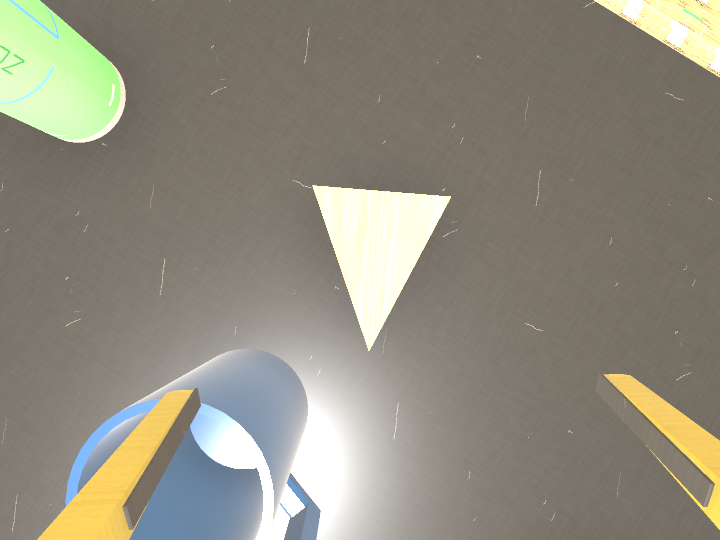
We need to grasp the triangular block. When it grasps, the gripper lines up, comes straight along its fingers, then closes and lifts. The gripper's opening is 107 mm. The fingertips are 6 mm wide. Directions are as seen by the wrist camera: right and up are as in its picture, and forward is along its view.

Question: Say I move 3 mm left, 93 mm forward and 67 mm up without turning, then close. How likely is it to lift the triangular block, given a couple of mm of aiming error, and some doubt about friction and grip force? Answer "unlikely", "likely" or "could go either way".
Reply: could go either way
